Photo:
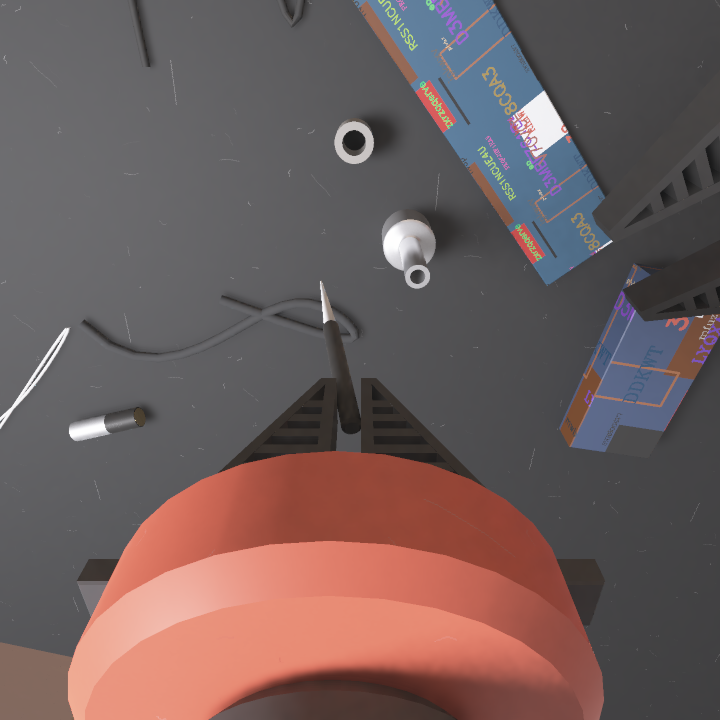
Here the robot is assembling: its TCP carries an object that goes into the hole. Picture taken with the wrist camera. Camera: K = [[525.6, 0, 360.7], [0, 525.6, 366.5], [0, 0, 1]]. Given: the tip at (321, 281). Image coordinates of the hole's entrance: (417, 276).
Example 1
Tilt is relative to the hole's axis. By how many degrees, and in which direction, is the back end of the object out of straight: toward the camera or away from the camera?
2.3°, away from the camera
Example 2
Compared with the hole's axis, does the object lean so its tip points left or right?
left
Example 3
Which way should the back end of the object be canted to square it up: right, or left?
It should be canted left.
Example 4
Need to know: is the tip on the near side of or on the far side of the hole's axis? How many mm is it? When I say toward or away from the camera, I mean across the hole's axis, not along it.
2.6 mm to the near side
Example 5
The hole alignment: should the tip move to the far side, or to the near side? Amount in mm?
2.6 mm to the far side
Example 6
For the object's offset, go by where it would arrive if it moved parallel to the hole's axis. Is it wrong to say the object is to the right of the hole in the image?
Yes
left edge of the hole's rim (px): (410, 277)
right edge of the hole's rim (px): (425, 276)
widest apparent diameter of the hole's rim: 15 px
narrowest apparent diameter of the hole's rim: 14 px
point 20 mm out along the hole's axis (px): (421, 292)
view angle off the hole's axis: 21.0°
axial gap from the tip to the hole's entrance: 7.7 mm
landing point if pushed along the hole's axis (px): (322, 275)
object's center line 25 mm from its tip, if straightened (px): (317, 303)
